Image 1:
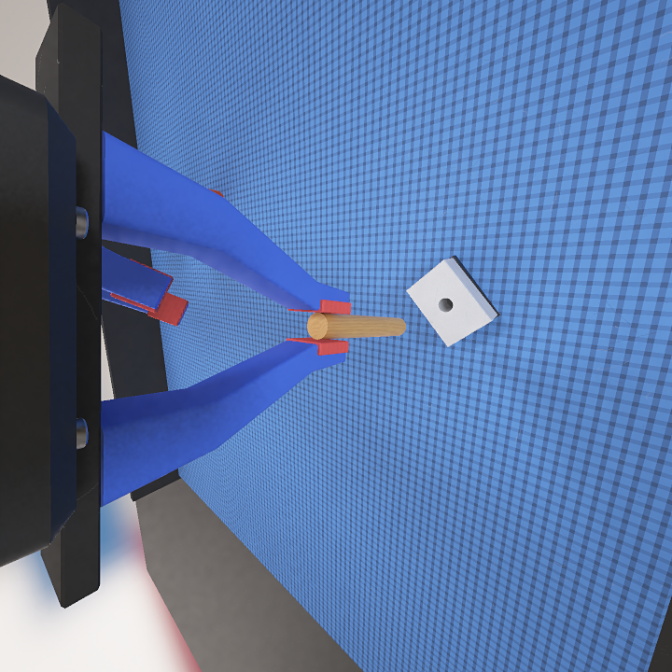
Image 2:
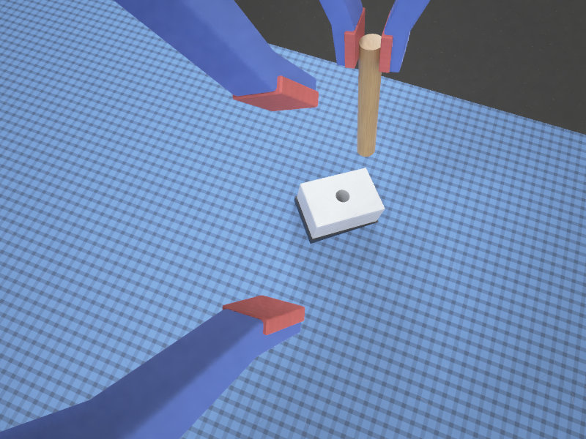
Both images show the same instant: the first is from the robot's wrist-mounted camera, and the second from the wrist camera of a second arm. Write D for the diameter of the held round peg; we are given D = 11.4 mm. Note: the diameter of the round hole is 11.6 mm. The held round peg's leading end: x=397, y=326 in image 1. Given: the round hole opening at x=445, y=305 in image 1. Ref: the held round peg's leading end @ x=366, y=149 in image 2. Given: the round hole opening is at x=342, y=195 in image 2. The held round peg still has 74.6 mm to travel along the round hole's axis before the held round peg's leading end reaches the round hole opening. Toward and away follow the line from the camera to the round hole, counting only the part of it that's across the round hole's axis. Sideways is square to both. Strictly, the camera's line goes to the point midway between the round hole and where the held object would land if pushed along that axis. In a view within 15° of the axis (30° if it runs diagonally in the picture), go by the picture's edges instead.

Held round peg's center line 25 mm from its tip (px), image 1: x=378, y=326
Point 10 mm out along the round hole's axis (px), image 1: x=441, y=307
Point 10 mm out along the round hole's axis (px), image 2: x=345, y=189
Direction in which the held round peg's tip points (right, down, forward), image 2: [0.13, 0.48, 0.87]
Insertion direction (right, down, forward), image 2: [-0.10, 0.42, 0.90]
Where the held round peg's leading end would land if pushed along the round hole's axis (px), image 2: x=341, y=203
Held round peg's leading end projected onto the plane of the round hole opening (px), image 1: x=437, y=305
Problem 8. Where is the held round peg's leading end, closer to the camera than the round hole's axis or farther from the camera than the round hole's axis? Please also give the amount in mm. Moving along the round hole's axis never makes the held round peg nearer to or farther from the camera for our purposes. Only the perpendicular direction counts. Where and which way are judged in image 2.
6.6 mm closer
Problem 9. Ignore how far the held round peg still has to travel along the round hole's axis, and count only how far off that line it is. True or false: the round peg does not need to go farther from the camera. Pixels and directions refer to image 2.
False
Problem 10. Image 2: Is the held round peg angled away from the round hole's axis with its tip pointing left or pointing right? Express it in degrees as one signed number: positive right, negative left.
+13.6
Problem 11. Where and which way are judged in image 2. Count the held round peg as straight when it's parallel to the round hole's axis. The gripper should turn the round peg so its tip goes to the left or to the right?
So the tip goes to the left.
